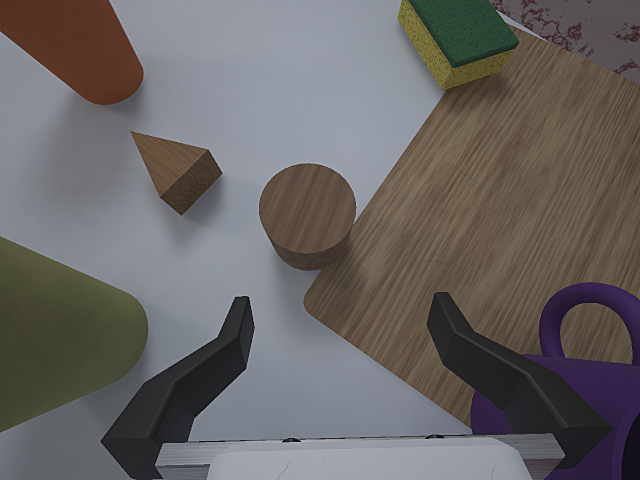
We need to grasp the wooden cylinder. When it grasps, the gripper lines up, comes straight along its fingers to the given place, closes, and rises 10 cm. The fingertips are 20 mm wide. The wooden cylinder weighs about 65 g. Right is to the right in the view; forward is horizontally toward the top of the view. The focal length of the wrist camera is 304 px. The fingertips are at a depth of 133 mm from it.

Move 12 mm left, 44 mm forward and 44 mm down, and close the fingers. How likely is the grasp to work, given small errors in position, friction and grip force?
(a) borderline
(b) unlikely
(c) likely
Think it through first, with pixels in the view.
Open fingertips: [251, 245] and [377, 243]
Their height above the table: 23 mm
Way in: clear.
The fingers overlap it by 24 mm from their tips.
Width at the pads: 50 mm
Once gripped, the pads press on it about 25° from head-on.
Weight: about 65 g
Center of mass: [308, 221]
The pads can hold that.
Answer: c

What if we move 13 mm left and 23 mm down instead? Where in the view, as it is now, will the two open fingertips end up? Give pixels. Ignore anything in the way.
[236, 316] and [390, 312]

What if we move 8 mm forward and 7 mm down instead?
[256, 297] and [423, 293]

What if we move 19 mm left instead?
[209, 313] and [387, 309]

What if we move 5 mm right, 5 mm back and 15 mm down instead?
[268, 325] and [431, 321]

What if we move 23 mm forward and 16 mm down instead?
[261, 269] and [414, 266]

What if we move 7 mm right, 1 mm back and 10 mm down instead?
[272, 317] and [438, 313]

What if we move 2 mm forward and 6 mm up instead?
[249, 306] and [434, 302]
